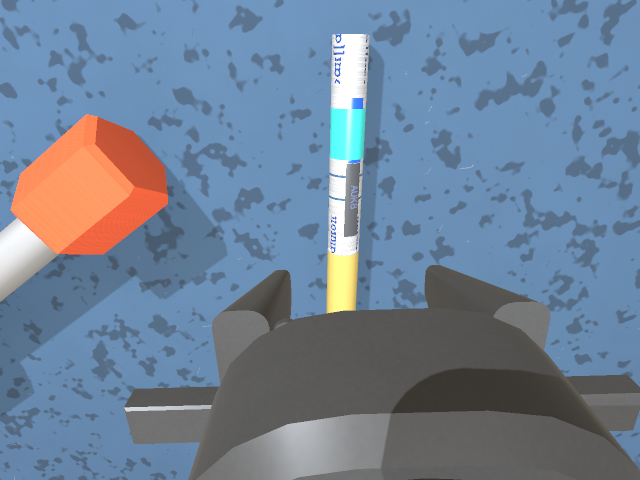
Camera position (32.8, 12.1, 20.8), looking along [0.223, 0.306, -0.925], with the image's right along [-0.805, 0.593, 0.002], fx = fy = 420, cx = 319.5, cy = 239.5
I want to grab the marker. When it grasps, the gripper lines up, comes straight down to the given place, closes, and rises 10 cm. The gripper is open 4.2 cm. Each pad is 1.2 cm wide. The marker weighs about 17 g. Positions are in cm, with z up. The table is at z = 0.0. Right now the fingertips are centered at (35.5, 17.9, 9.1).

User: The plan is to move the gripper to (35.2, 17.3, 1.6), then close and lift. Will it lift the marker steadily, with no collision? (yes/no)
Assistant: no

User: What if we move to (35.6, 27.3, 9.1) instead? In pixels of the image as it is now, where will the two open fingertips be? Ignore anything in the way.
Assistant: (440, 461) and (550, 458)

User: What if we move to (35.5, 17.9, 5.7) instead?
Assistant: (296, 244) and (404, 240)
